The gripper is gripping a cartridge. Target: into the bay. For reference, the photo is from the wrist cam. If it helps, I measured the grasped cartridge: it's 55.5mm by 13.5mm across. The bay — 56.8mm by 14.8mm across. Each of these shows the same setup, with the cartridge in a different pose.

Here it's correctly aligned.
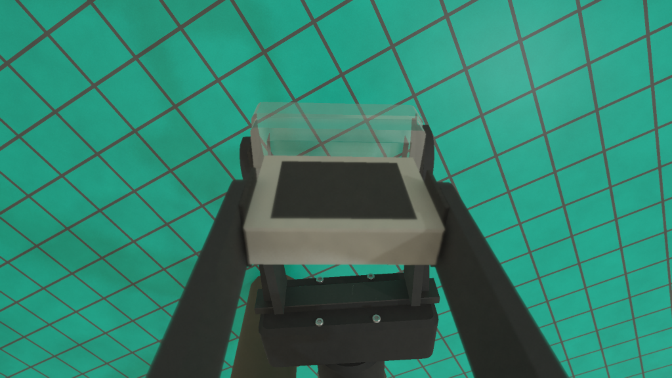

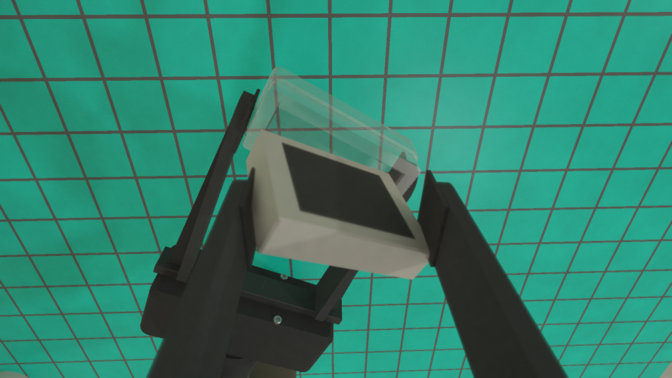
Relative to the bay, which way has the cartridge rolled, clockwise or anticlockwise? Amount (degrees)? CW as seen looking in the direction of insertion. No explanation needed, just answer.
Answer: Anticlockwise, 1°
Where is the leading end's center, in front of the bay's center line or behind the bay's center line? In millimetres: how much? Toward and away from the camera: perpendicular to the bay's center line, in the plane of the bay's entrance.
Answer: In front, 1 mm
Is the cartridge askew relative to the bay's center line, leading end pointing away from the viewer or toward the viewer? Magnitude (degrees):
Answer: Toward, 8°
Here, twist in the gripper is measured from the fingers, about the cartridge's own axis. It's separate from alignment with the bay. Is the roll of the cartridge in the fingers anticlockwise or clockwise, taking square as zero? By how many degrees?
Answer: Clockwise, 28°
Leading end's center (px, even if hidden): (322, 166)
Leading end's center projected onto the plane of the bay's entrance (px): (322, 157)
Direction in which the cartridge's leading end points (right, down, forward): [-0.25, -0.62, 0.74]

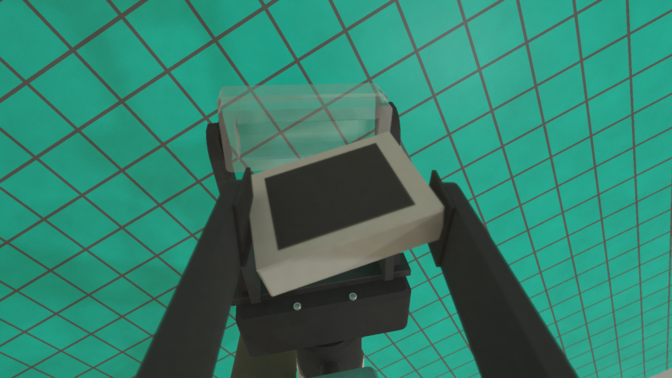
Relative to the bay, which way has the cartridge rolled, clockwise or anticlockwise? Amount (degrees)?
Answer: Anticlockwise, 14°
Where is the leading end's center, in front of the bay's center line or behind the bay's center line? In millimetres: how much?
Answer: Behind, 4 mm
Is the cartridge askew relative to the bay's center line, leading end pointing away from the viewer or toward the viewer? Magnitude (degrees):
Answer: Toward, 7°
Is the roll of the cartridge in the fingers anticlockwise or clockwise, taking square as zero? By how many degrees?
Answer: Anticlockwise, 13°
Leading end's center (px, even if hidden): (321, 166)
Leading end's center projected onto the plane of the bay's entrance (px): (315, 147)
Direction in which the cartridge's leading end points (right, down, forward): [-0.26, -0.62, 0.74]

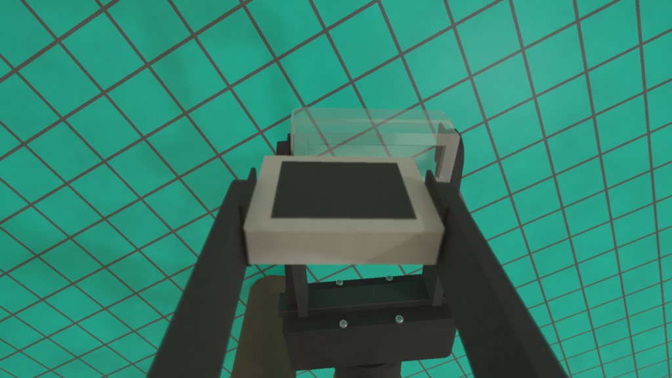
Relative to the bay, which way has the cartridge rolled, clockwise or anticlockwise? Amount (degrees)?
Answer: Anticlockwise, 1°
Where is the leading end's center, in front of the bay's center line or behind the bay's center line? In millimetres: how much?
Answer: In front, 7 mm
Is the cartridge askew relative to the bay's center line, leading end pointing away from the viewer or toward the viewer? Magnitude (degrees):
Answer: Toward, 1°
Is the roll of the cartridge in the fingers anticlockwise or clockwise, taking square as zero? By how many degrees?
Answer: 0°
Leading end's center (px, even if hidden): (338, 171)
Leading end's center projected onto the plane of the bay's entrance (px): (336, 156)
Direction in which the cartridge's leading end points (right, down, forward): [-0.03, -0.53, 0.84]

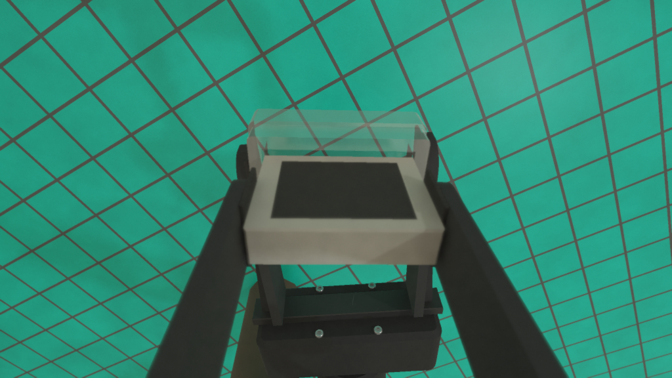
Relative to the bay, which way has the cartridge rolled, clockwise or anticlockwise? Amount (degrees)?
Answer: 0°
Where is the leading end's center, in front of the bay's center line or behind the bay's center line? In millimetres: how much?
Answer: 0 mm
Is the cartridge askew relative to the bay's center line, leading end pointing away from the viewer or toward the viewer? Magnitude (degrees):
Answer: 0°
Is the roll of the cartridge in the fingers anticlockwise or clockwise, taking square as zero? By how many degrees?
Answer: 0°
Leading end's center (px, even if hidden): (338, 171)
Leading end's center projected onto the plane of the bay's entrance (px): (338, 168)
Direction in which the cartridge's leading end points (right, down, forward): [-0.03, -0.53, 0.84]

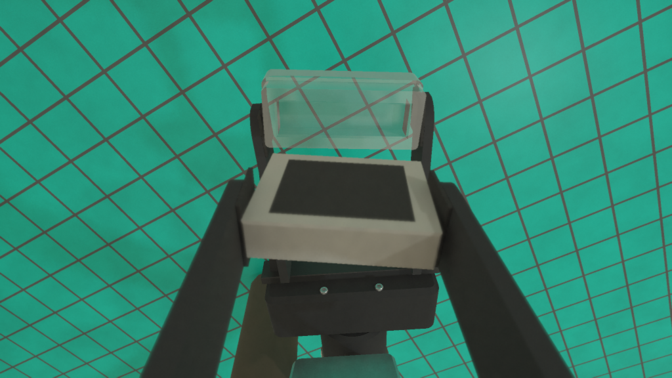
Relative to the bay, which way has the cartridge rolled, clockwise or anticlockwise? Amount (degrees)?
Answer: 0°
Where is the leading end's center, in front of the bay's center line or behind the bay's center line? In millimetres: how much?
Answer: Behind, 11 mm
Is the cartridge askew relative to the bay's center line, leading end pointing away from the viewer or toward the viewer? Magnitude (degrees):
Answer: Away, 1°
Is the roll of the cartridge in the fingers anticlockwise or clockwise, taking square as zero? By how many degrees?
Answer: 0°
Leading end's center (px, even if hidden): (345, 172)
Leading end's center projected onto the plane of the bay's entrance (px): (342, 143)
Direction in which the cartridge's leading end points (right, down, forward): [0.06, -0.52, 0.85]
